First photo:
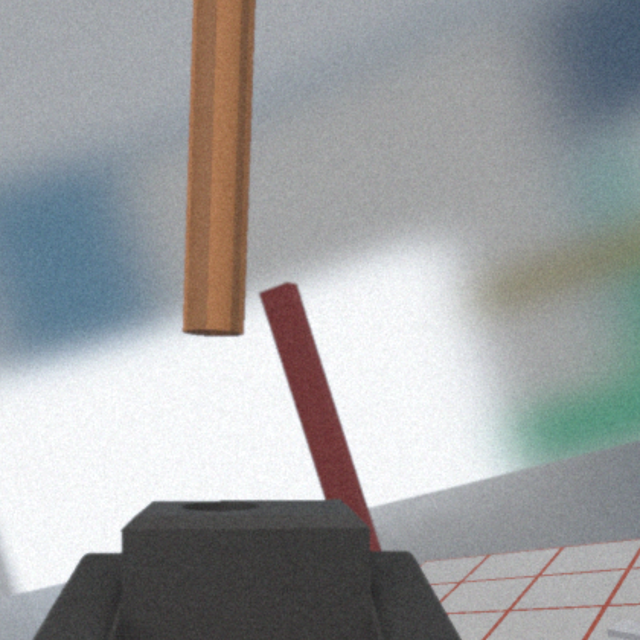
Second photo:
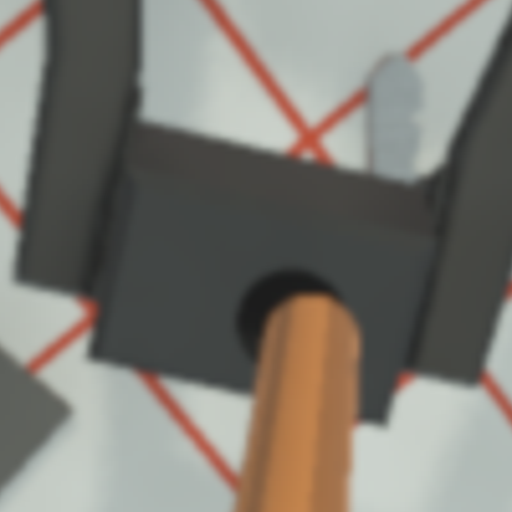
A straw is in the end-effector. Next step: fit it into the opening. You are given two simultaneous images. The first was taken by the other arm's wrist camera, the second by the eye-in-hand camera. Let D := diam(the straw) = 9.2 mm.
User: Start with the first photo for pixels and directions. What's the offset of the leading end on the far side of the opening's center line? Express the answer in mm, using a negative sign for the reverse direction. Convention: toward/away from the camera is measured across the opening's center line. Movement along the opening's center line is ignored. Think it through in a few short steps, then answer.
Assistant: The first photo: leading end at [213, 333], opening at [220, 506]
The second photo: leading end at [311, 341], opening at [291, 322]
Let g be the gap along the axis, d the offset away from the first photo's camera, and s the offset to the right in the first photo
s ≈ -0.9 mm
In the first photo it looks 25.4 mm out along the axis: 0.99 g + 0.12 d = 25.4
In the second photo it looks 1.9 mm out along the axis: 0.25 g + 0.95 d - 0.2 s = 1.9
Solving: g = 26.3 mm, d = -5.1 mm
Answer: -5.1
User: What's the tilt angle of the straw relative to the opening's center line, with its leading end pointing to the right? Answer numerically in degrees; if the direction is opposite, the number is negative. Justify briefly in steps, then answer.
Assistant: Leading end at [213, 333]
30 mm back along its center line: [220, 128]
If it were straight, that would be at [211, 127]
The difference has a component of 8.9 px to the right
At about 6.83 px/mm, that's 8.9 / 6.83 = 1.3 mm
Its tail end leans asin(1.3 / 30) = 2° that way, so its leading end points to the left
Answer: -2
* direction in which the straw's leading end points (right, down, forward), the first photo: [-0.03, 1.00, 0.03]
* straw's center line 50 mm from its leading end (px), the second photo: [292, 501]
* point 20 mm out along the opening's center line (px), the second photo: [292, 371]
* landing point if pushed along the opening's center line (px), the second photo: [307, 279]
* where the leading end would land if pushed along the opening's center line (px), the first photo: [215, 510]
